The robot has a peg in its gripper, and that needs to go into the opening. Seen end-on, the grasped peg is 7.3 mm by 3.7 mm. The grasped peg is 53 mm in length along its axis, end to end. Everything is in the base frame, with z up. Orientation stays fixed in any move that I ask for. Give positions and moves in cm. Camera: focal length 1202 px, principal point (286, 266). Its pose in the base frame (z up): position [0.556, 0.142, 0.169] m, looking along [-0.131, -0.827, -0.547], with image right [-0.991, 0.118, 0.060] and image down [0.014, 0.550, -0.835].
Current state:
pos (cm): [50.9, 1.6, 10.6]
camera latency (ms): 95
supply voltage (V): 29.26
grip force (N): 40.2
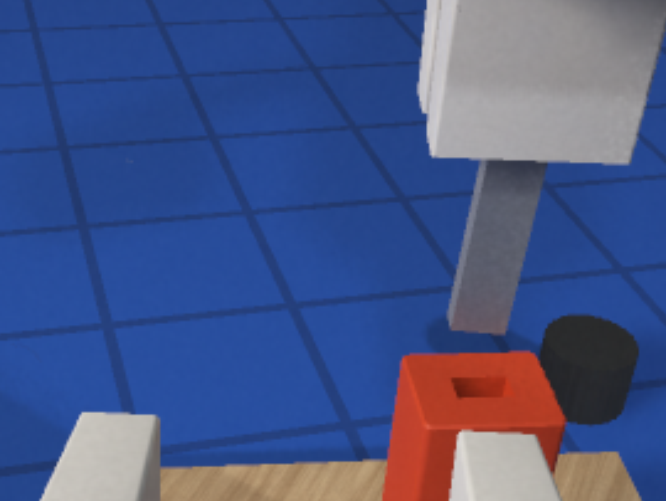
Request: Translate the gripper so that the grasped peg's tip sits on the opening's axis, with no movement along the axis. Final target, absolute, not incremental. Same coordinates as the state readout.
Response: [50.8, 1.9, 10.6]
